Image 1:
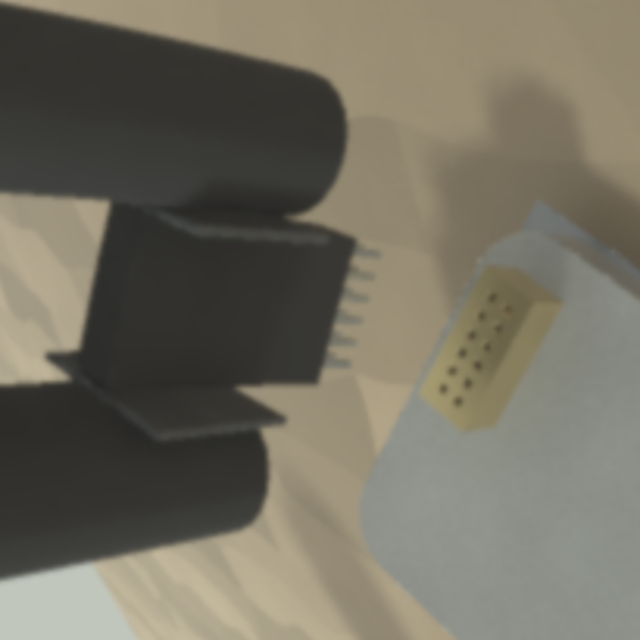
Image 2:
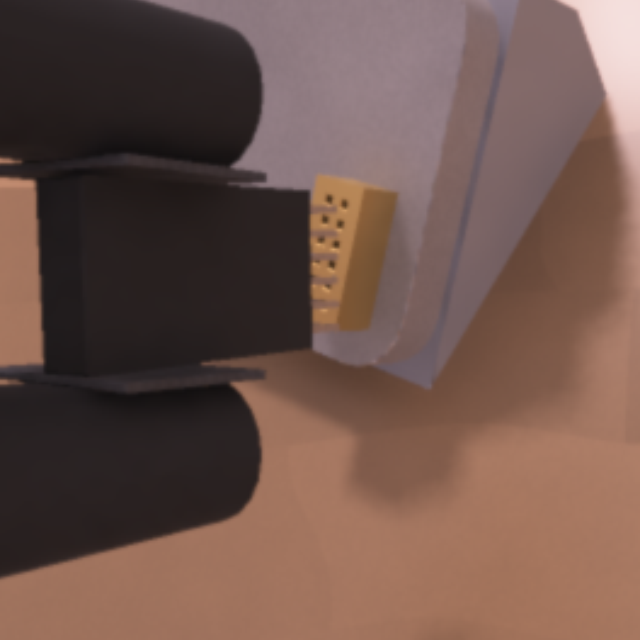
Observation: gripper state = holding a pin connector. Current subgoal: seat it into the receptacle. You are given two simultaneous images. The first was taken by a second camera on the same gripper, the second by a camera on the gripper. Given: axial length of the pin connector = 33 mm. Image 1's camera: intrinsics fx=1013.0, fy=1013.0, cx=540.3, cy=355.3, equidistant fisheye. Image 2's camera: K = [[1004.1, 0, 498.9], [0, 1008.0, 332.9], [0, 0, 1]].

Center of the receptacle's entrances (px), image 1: (473, 350)
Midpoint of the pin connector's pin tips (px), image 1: (355, 306)
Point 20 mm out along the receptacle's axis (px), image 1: (358, 357)
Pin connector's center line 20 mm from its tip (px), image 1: (217, 297)
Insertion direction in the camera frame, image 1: [0.52, -0.04, 0.86]
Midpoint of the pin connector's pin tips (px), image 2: (326, 268)
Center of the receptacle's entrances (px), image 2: (325, 252)
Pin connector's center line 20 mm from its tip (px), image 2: (184, 272)
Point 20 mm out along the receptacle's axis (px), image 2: (198, 246)
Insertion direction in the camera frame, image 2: [0.54, -0.03, 0.84]
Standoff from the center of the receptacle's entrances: 10.7 mm
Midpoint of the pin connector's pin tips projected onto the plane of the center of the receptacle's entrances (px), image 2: (387, 270)
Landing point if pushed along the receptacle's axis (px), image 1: (414, 305)

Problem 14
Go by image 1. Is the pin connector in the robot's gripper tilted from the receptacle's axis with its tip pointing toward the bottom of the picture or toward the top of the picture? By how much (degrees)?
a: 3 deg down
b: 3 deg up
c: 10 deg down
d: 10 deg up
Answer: a

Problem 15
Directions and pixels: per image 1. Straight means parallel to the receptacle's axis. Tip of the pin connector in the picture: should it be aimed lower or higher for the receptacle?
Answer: higher

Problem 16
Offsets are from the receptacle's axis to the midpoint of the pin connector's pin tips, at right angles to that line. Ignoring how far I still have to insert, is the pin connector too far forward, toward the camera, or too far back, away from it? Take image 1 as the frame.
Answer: It's too far back.

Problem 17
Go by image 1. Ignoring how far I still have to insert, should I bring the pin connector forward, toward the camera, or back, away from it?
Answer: I should bring it forward.

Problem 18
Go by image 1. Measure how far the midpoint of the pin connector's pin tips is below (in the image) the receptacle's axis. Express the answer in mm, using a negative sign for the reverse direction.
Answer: -5.4

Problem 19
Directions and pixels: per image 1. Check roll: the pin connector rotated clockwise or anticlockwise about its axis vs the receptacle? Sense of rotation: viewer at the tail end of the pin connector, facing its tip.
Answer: Anticlockwise

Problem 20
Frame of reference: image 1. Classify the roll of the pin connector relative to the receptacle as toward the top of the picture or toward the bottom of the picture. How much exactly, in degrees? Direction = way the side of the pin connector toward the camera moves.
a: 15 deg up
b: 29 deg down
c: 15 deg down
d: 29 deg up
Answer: a

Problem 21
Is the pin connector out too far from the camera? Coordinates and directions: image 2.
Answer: No

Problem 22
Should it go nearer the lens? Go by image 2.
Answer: No
